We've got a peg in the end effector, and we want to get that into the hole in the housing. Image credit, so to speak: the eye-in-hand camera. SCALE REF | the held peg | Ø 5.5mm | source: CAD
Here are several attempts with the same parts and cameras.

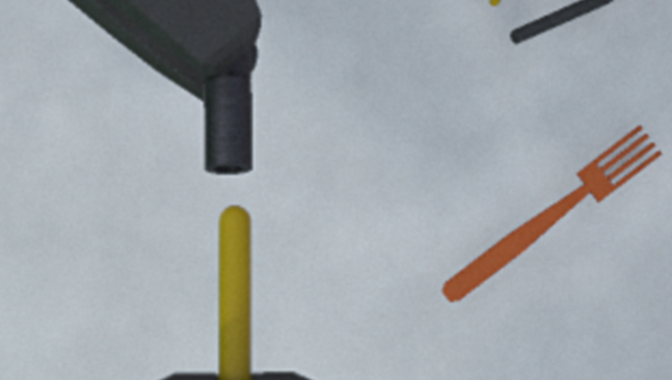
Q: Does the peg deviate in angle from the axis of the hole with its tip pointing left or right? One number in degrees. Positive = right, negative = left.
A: 0
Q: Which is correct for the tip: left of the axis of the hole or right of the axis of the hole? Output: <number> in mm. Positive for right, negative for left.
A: 1
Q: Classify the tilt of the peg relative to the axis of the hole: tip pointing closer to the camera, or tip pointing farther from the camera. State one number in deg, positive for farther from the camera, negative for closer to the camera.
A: 9
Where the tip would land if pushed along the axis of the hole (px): [234, 133]
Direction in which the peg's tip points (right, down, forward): [0.00, -0.99, 0.14]

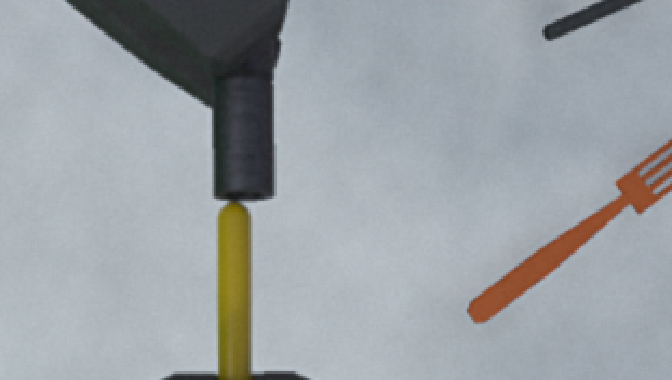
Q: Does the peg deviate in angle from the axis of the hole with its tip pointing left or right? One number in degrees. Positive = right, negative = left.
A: 0
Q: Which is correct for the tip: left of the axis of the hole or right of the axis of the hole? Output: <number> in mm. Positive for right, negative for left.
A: -1
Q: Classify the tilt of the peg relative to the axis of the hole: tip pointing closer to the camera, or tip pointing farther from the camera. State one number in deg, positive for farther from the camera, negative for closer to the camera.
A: 0
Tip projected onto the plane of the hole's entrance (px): [234, 201]
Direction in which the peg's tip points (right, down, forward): [0.00, -1.00, 0.00]

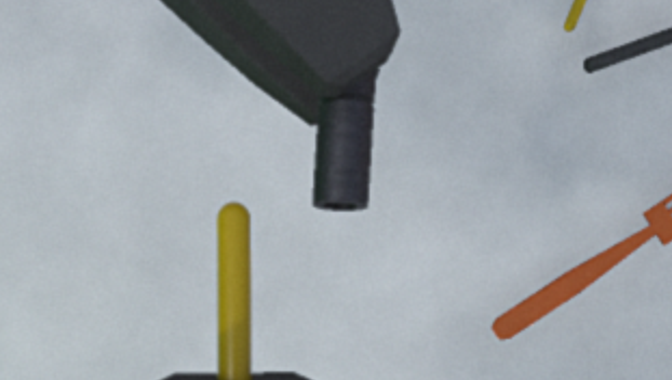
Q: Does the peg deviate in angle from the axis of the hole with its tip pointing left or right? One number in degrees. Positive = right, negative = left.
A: -4
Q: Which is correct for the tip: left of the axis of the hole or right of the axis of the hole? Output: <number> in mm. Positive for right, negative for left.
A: -17
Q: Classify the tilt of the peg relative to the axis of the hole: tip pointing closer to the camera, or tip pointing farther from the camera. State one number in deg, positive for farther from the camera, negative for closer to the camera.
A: 0
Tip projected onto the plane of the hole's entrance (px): [234, 188]
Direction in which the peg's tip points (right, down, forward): [-0.01, -1.00, 0.00]

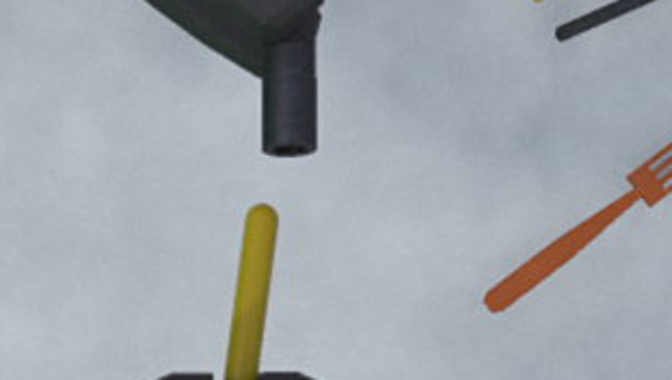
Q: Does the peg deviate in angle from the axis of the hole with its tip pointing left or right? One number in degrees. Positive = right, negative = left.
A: 8
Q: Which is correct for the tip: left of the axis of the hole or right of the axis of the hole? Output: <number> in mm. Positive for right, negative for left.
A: -4
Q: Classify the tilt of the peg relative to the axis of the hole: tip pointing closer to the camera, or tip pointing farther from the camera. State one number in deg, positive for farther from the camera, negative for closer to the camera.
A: -1
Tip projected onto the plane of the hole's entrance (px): [263, 132]
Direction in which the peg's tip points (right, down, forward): [0.13, -0.99, 0.00]

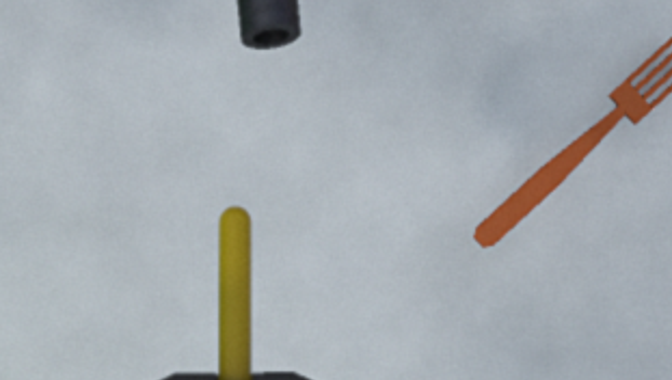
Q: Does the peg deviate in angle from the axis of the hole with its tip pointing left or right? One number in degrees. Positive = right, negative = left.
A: 5
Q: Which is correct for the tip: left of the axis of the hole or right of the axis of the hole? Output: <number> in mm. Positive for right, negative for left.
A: -8
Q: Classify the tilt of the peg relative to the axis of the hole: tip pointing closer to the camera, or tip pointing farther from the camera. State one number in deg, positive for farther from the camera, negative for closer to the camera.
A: 10
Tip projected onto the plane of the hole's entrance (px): [220, 57]
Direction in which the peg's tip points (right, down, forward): [0.00, -0.99, 0.17]

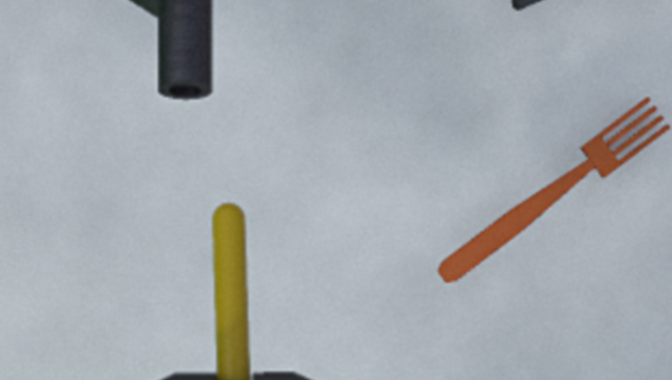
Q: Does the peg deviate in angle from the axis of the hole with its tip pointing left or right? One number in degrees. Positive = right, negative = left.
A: -2
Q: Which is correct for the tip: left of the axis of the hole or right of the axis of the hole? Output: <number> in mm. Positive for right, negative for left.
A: 7
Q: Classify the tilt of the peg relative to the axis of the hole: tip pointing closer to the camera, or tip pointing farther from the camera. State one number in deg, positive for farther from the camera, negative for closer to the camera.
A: 2
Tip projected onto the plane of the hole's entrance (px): [228, 72]
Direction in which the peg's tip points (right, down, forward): [-0.03, -1.00, 0.04]

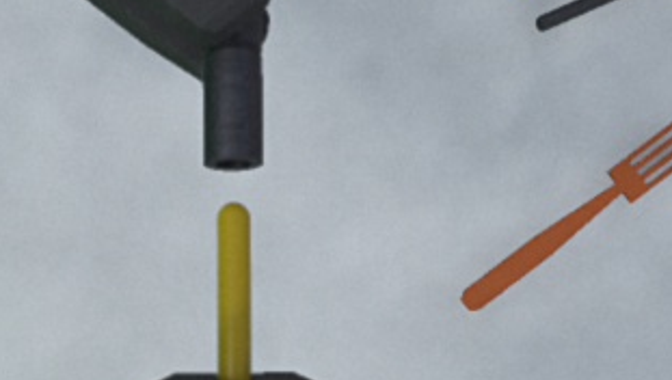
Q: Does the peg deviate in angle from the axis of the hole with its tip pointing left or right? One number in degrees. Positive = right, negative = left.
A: 0
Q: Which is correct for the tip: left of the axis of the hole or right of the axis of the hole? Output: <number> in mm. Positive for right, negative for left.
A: 0
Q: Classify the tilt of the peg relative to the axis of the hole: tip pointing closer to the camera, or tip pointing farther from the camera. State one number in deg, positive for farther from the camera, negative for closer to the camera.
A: 0
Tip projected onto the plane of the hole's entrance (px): [233, 164]
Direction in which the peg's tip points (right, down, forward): [-0.01, -1.00, 0.00]

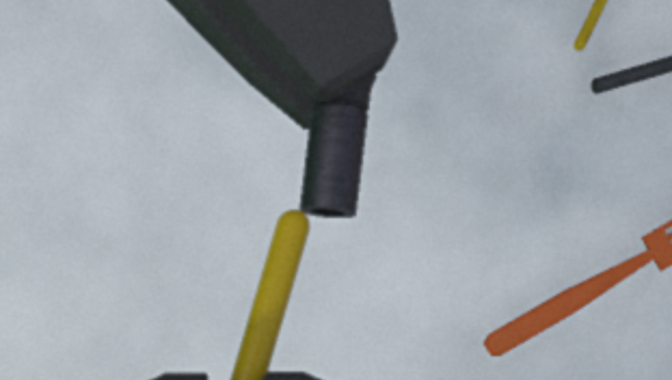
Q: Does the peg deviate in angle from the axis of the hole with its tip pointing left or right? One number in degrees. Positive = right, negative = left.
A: 10
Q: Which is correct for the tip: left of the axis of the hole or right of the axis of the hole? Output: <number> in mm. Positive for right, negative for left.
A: -5
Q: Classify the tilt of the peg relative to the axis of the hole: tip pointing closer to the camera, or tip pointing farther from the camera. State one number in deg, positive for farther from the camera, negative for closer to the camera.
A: 1
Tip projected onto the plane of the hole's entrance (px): [299, 200]
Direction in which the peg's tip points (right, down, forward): [0.28, -0.96, 0.00]
